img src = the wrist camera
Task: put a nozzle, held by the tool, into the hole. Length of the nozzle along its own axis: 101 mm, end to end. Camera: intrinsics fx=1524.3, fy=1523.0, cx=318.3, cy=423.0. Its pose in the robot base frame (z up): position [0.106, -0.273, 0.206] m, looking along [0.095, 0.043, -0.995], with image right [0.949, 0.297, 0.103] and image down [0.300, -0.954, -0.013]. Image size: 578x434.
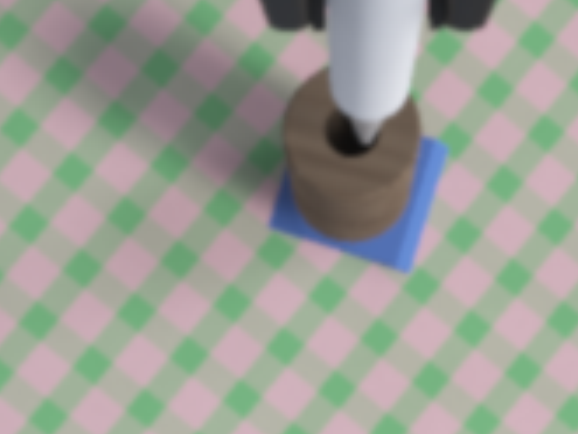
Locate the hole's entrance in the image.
(352, 130)

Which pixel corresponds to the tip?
(365, 138)

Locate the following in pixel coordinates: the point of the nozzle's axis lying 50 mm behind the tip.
(372, 48)

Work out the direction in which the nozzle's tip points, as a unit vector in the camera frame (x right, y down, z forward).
[0.02, 0.00, 1.00]

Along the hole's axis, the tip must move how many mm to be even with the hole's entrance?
Can't tell exactly from nearly end-on: about 0 to 9 mm. A side view would settle it.

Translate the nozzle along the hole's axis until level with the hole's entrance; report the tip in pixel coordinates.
(365, 147)

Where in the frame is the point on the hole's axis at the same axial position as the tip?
(352, 121)

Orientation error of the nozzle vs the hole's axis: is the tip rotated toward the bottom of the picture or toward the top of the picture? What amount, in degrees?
up, 3 deg

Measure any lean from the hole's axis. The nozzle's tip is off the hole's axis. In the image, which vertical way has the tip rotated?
Up

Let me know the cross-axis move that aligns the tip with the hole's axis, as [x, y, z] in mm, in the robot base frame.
[-2.5, 1.8, -0.3]

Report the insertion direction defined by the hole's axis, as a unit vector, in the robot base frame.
[0.13, 0.00, -0.99]

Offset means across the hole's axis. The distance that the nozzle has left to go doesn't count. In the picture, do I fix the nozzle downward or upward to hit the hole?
Fix it upward in the picture.

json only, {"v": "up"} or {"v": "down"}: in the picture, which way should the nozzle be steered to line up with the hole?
{"v": "up"}

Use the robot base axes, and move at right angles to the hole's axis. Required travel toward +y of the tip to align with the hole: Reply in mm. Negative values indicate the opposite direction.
1.8

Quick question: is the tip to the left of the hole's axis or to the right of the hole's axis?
right

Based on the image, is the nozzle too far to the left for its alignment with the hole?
No

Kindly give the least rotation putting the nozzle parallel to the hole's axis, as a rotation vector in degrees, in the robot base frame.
[-3, -1, 0]
